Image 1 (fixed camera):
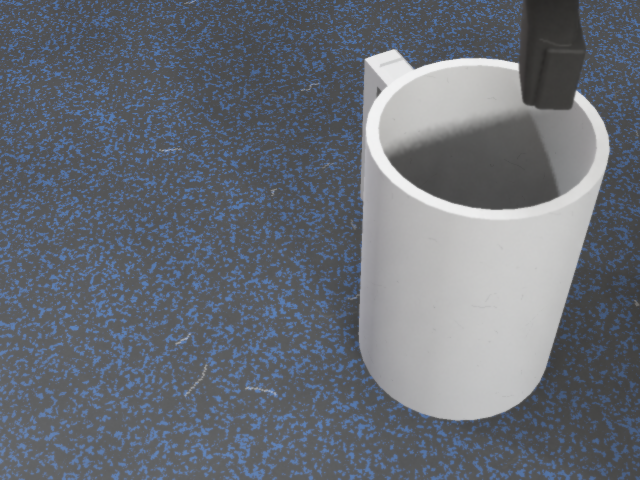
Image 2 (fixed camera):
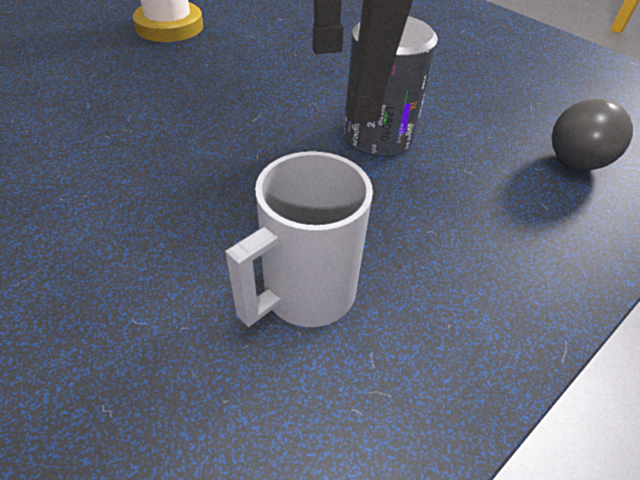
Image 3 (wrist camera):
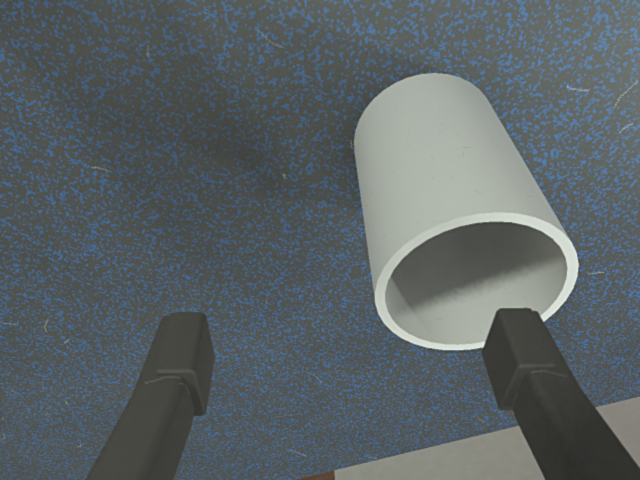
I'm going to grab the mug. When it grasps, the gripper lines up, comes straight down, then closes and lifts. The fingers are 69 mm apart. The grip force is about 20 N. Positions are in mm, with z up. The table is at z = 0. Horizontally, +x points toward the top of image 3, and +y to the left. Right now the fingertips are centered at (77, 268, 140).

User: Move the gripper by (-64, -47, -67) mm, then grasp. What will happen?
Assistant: It's held firmly, and lifts cleanly.

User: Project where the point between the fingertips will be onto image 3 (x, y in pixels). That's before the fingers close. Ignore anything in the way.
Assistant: (443, 300)

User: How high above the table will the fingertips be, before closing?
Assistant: 74 mm

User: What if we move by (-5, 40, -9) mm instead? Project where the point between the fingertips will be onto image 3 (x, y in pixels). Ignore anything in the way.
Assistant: (196, 321)

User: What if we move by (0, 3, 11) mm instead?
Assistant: (339, 370)
